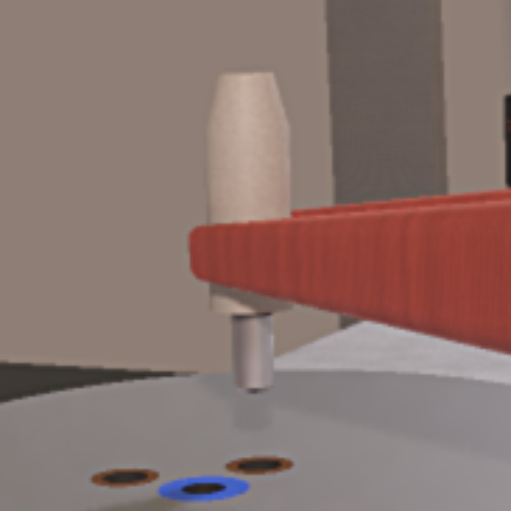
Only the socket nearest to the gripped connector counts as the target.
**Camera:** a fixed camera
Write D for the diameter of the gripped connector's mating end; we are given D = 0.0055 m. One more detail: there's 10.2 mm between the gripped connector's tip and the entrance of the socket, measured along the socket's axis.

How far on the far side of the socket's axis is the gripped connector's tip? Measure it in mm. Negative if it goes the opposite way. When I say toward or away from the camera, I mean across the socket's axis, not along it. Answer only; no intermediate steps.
0
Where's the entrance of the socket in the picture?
x=259, y=465
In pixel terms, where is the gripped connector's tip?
x=253, y=390
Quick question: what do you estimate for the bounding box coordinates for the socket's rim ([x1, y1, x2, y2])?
[236, 459, 282, 471]
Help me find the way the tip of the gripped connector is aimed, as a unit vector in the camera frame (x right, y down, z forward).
[0.03, 0.99, 0.10]
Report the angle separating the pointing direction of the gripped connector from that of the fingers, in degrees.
90.0°
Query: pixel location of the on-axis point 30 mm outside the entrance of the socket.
x=247, y=242
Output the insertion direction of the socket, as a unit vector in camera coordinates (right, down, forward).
[0.06, 0.99, 0.13]
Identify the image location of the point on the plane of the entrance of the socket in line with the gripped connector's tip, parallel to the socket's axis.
x=257, y=465
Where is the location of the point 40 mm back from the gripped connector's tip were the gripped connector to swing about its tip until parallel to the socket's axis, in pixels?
x=237, y=88
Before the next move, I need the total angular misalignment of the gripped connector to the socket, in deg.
2.2°
